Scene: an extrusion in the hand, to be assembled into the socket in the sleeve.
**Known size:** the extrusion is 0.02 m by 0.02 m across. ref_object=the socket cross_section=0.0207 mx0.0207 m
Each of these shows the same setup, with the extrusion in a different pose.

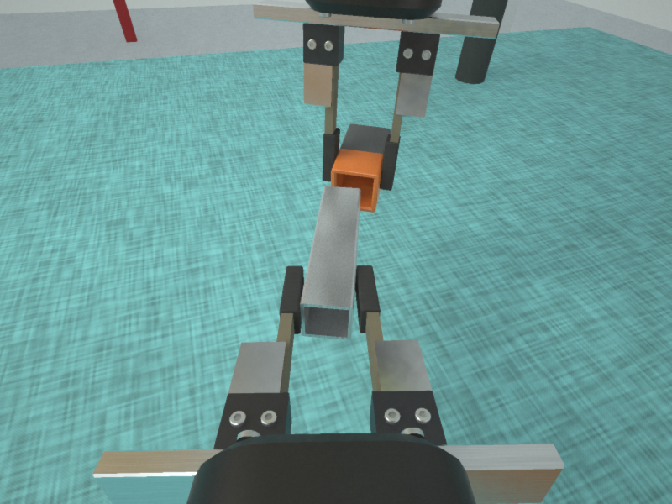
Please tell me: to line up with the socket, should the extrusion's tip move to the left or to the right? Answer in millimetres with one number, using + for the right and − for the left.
5

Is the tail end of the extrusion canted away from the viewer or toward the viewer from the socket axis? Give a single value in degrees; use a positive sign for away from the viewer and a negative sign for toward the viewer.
-8

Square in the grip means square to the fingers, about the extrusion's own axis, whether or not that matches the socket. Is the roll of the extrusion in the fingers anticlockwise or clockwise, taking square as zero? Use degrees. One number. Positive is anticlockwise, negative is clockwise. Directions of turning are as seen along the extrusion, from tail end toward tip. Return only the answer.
-1

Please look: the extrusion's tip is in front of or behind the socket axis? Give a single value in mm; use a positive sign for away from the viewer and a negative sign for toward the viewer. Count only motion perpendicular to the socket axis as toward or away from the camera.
2

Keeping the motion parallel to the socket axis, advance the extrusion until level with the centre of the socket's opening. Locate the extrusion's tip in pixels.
[345, 191]

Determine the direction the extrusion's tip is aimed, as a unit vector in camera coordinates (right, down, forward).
[0.08, -0.66, 0.75]

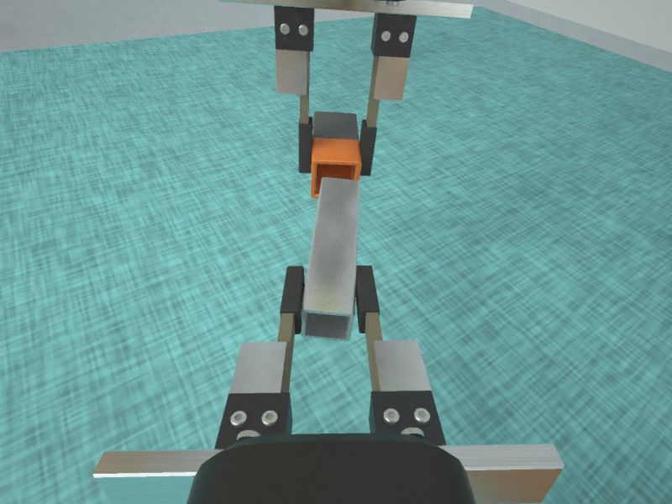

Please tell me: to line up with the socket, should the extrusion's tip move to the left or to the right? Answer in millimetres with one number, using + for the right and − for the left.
-2

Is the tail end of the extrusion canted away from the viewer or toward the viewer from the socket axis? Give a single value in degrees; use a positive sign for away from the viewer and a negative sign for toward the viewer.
-2

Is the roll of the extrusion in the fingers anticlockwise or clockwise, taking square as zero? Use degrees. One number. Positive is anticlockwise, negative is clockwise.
-4

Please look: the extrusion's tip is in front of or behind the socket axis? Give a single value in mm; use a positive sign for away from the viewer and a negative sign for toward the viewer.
1

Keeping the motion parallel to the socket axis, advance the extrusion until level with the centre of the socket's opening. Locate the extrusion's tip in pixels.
[339, 182]

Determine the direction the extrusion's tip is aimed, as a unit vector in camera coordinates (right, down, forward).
[0.07, -0.73, 0.67]

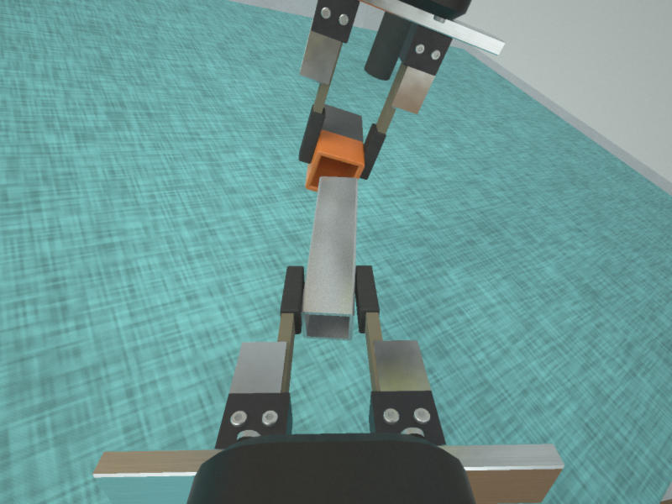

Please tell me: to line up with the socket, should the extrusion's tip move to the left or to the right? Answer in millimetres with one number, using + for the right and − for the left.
-3

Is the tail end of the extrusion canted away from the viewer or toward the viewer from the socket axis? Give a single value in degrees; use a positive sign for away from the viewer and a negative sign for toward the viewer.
0

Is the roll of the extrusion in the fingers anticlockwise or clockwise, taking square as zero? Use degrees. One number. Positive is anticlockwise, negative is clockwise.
0

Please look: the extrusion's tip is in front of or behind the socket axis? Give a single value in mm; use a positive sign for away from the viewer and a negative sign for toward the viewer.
3

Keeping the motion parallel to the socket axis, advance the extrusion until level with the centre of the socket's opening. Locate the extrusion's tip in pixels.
[338, 181]

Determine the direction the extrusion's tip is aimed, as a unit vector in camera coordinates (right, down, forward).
[0.06, -0.75, 0.66]

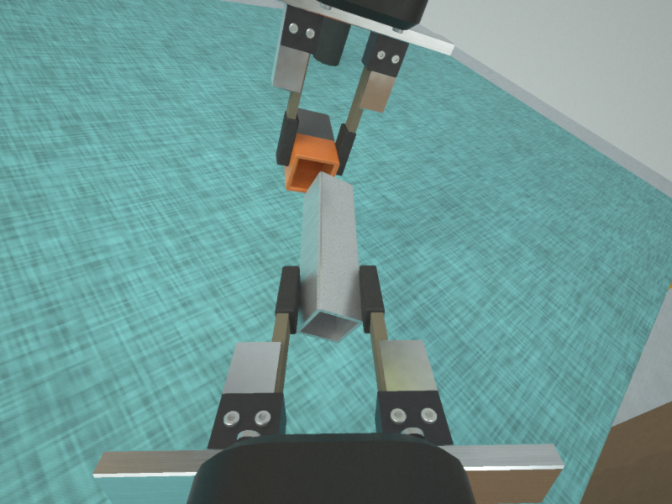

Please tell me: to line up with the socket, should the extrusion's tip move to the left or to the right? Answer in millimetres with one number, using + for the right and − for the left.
-7

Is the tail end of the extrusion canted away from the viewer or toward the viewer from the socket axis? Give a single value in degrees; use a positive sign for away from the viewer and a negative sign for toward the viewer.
-3

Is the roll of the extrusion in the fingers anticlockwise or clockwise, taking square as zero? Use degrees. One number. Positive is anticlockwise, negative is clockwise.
-29

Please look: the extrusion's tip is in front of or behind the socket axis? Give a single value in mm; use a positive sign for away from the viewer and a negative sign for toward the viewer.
-7

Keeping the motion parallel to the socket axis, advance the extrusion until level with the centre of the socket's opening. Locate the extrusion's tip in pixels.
[323, 165]

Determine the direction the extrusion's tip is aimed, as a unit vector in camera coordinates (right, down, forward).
[-0.02, -0.75, 0.66]

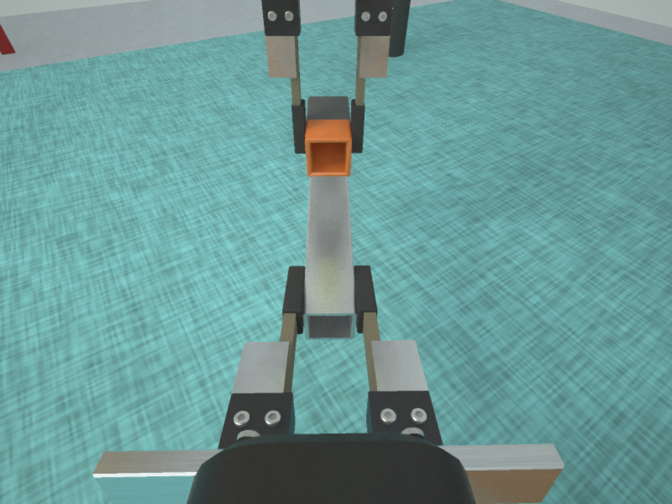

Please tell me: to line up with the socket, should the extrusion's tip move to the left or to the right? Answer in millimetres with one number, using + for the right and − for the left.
0

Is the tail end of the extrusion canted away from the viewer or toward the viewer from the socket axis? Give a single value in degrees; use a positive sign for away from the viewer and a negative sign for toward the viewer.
0

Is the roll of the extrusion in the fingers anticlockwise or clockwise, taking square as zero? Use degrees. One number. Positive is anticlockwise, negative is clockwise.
0

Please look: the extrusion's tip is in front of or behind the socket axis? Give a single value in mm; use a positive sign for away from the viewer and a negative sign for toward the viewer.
0

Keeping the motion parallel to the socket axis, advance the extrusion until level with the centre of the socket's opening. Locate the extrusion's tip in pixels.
[328, 159]

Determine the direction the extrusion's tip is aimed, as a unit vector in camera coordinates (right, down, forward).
[-0.02, -0.75, 0.66]

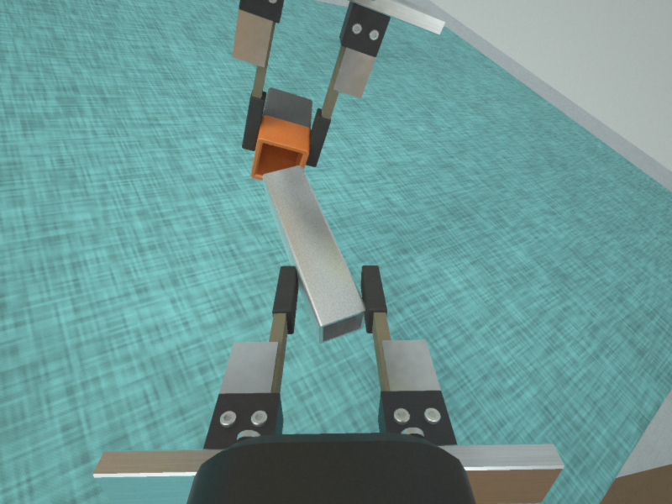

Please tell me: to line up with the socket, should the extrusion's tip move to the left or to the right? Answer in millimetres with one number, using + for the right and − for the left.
-4

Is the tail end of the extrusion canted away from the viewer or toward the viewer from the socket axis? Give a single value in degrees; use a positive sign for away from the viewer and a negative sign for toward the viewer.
2

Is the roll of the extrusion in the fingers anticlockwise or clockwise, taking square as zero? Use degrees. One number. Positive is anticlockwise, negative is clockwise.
-1

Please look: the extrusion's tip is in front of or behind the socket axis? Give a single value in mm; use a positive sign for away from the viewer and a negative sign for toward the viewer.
1

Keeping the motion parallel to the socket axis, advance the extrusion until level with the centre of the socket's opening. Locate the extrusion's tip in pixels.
[286, 167]

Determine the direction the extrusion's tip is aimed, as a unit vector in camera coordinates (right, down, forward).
[-0.36, -0.80, 0.49]

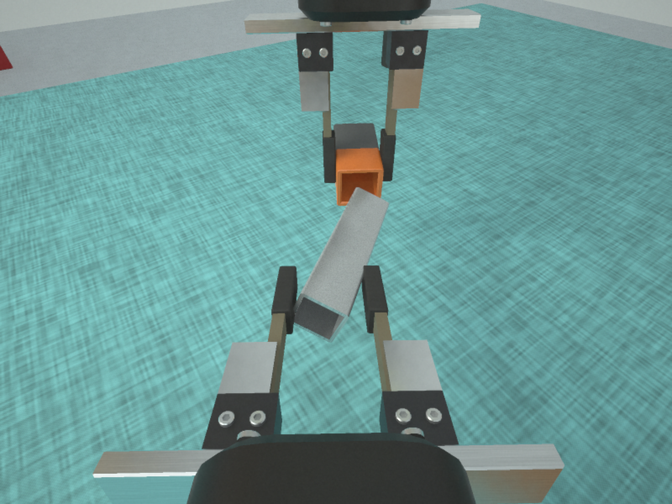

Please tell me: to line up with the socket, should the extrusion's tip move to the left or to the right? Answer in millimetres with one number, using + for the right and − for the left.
-2

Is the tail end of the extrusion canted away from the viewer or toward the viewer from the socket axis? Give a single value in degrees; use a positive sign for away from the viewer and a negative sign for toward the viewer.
-12

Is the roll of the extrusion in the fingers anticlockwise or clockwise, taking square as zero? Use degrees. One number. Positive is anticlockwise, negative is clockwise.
-21

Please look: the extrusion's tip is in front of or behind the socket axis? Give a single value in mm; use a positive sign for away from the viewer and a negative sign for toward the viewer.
-1

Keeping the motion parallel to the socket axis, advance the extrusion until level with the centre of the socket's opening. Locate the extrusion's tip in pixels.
[362, 186]

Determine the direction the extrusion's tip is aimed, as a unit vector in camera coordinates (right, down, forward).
[0.29, -0.61, 0.74]
